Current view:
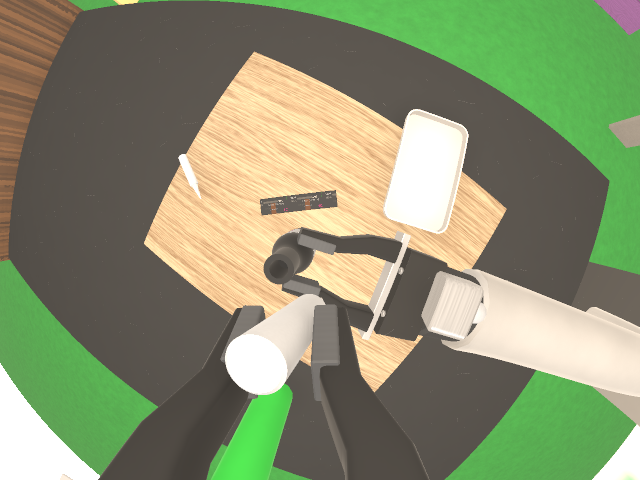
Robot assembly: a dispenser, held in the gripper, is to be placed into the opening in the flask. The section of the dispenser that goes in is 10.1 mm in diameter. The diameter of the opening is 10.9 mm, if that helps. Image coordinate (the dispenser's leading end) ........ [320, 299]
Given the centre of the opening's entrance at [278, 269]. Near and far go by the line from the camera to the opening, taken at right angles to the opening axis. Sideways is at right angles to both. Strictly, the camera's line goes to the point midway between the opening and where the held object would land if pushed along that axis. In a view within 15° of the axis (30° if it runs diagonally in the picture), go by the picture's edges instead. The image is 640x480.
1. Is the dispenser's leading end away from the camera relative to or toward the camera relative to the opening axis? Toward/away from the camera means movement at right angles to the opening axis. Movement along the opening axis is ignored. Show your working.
Leading end at [320, 299], opening at [278, 269]
Gap along the axis ≈ 11.4 mm
Pushed straight in, it lands at [321, 293]
Its miss has a component of 4.7 px away from the camera
Scale that way ≈ 1.71 px/mm
Offset = 4.7 / 1.71 = 2.7 mm
So: Away

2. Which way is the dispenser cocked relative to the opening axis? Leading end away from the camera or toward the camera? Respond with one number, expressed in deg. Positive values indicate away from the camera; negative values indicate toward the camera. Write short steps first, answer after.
If it were straight, the dispenser would be seen about 19° from end-on
It's seen about 14° from end-on
Its rear end leans 19 - 14 = 5° toward the camera, so its leading end points away from the camera
So: 5

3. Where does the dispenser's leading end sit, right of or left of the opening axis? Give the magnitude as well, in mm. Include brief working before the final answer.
Leading end at [320, 299], opening at [278, 269]
Gap along the axis ≈ 11.4 mm
Pushed straight in, it lands at [321, 293]
Its miss has a component of 49.1 px right
Scale that way ≈ 1.79 px/mm
Offset = 49.1 / 1.79 = 27.4 mm
So: 27.4 mm right

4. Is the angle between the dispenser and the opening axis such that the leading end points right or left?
Right

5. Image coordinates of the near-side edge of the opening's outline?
[282, 260]

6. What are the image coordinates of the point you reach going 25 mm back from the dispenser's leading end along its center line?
[311, 309]

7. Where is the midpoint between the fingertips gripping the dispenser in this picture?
[291, 325]

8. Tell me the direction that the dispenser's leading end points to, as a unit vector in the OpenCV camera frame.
[0.17, 0.04, 0.99]

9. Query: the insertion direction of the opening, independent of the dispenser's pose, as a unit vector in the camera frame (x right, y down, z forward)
[0.04, -0.11, 0.99]
